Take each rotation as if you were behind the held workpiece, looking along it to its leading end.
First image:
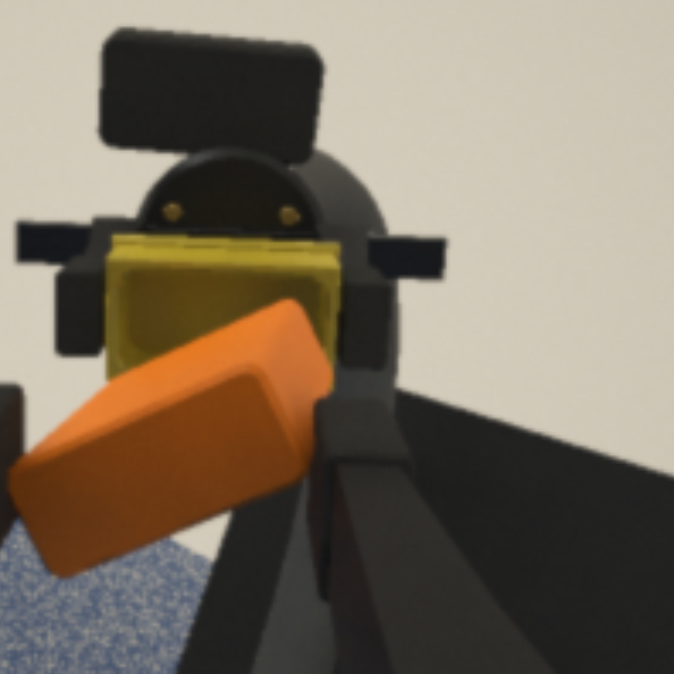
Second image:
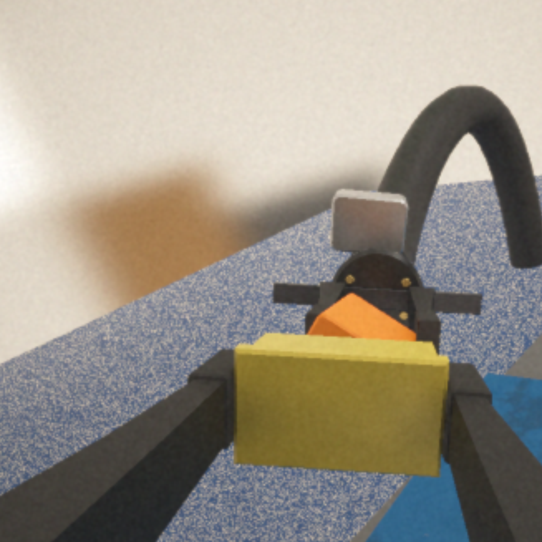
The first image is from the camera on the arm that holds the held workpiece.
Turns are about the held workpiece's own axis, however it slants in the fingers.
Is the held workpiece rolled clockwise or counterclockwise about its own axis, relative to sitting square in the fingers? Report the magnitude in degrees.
28° counterclockwise
